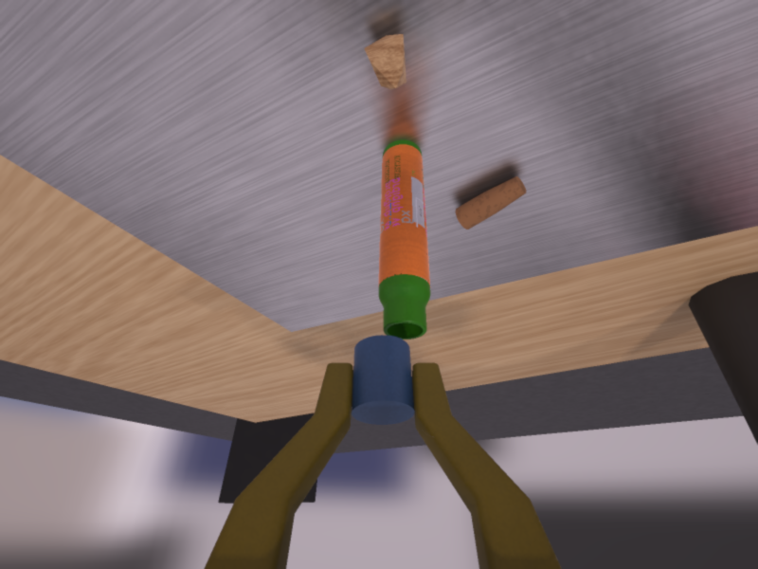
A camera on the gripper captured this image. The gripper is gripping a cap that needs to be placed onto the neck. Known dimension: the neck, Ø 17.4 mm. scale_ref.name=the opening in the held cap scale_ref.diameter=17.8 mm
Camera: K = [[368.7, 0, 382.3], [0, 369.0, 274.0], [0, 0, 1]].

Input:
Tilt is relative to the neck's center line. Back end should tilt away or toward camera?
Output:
away
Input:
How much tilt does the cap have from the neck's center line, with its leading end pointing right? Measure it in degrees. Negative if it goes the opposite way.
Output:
-2
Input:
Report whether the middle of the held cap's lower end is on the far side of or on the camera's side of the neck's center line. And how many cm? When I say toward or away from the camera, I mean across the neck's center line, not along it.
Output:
Camera's side, 0.6 cm
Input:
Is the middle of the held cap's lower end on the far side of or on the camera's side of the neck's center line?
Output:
Camera's side
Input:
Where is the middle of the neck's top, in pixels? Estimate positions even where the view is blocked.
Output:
(404, 331)
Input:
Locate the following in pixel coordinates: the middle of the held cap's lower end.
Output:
(382, 349)
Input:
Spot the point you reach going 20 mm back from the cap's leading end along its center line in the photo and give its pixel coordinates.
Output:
(382, 402)
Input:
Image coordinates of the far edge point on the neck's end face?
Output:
(404, 340)
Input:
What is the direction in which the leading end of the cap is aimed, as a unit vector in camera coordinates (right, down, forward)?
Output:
[-0.02, -0.75, 0.66]
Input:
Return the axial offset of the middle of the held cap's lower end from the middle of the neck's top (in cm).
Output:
1.0 cm
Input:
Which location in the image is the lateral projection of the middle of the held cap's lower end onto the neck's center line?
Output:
(405, 356)
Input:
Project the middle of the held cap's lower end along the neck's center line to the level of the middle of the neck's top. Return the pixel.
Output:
(382, 323)
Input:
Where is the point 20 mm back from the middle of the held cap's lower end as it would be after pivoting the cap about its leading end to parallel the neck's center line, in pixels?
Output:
(380, 405)
